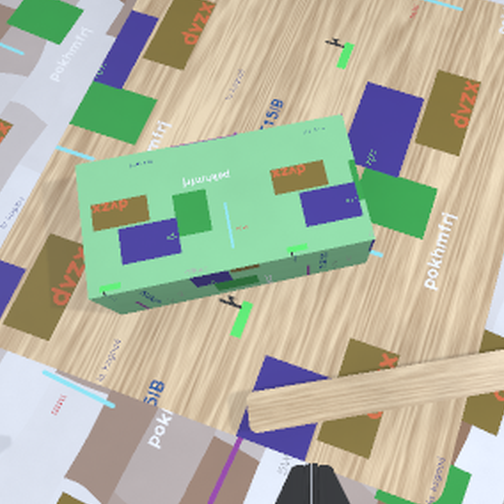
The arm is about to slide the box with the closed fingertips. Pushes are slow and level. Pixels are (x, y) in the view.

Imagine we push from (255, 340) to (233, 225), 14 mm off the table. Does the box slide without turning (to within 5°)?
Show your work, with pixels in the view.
In the view, it goes mostly up.
The center of mass is at (229, 216). Projected to the push's height, it's at (232, 223).
The push's line passes through the center of mass.
Pushing up, through the center of mass, slides it with almost no turn.
Answer: Yes.
